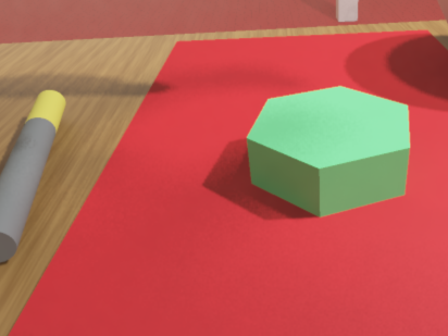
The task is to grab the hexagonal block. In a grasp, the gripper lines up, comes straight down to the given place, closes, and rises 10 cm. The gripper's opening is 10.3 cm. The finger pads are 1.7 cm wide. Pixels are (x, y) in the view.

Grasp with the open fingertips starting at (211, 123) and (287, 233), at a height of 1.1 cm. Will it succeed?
No
